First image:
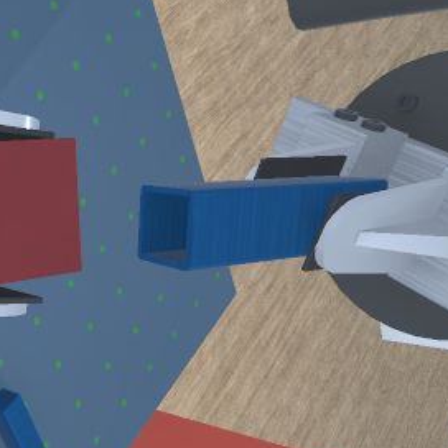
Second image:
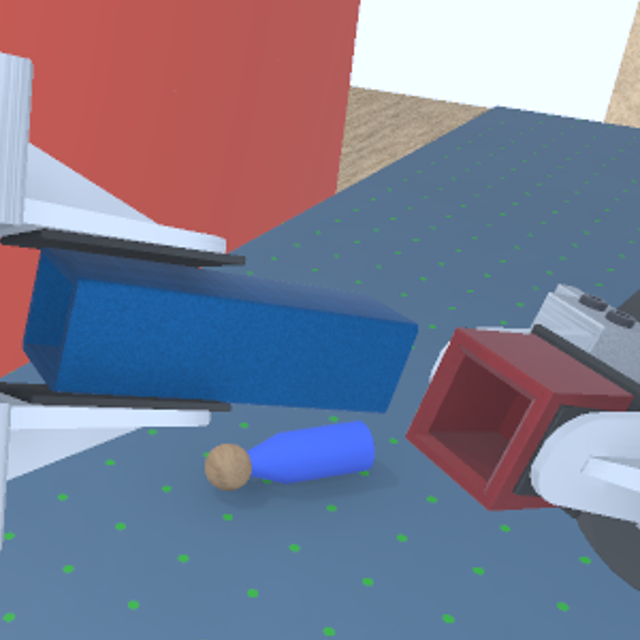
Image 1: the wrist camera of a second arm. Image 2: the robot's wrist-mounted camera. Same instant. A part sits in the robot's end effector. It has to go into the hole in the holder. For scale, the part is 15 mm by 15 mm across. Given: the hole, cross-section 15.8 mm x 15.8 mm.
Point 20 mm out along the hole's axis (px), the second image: x=382, y=415
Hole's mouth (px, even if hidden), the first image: x=45, y=204
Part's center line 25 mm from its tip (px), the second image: x=240, y=337

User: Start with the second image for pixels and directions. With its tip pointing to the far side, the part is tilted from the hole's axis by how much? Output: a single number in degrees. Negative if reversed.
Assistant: -1.3
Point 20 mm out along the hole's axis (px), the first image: x=130, y=195
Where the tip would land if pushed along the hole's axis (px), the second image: x=466, y=358
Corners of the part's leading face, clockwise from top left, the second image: x=361, y=291, x=420, y=325, x=384, y=416, x=331, y=376
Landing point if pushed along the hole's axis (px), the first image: x=71, y=239
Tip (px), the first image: x=164, y=226

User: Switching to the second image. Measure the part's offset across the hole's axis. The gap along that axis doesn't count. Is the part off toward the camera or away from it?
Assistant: away

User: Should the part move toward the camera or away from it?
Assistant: toward
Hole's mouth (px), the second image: x=470, y=417
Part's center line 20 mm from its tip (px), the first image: x=241, y=220
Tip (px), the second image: x=372, y=352

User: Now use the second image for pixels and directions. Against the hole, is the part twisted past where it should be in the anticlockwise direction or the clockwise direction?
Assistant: anticlockwise

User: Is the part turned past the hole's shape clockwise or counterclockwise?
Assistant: counterclockwise

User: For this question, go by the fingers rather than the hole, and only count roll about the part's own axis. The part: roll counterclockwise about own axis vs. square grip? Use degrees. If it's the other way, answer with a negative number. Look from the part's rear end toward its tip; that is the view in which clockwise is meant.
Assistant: -19.3

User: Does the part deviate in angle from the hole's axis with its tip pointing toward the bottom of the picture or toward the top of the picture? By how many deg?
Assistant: 2.0° down

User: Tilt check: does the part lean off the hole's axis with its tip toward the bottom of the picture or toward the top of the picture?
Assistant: Down

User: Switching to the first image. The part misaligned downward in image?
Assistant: Yes

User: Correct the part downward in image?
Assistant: No
